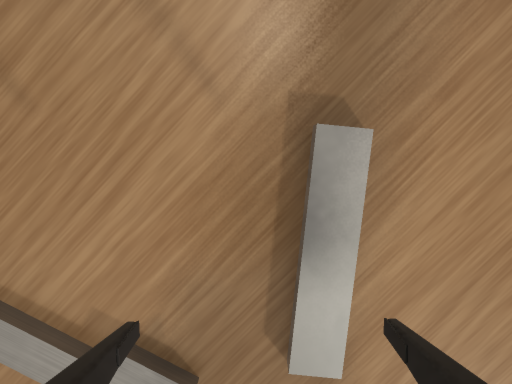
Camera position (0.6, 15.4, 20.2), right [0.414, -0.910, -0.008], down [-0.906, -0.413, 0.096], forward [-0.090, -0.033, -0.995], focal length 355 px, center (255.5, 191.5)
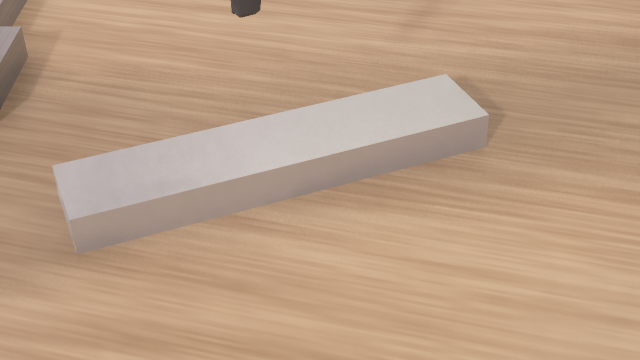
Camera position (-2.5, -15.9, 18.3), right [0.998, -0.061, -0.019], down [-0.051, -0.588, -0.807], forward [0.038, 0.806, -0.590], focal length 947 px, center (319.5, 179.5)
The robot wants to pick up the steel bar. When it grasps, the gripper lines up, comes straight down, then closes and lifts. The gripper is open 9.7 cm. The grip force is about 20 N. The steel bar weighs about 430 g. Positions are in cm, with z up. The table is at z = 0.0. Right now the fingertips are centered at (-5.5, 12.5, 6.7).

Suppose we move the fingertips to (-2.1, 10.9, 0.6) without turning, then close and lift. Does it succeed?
Yes
